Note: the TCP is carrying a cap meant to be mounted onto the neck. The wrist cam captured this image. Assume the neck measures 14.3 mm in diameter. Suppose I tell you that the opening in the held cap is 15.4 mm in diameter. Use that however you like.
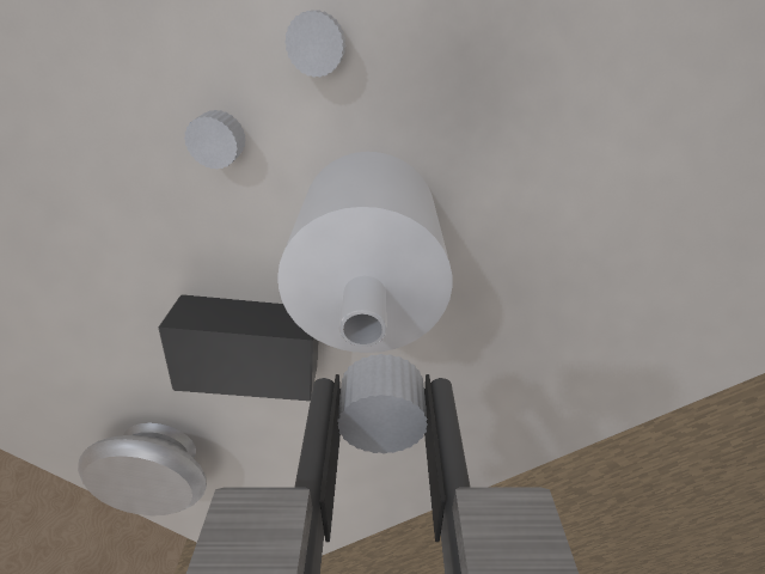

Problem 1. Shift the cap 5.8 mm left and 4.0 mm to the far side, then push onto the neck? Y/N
Yes. It's already straight, so go ahead.

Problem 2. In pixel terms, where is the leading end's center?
[382, 384]

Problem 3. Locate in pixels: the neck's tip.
[362, 329]

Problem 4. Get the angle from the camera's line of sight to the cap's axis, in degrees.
47

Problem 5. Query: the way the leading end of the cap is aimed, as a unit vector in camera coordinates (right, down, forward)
[0.00, -0.56, 0.83]

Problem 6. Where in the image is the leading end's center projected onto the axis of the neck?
[358, 395]

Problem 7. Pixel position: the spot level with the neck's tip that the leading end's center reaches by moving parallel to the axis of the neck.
[382, 319]
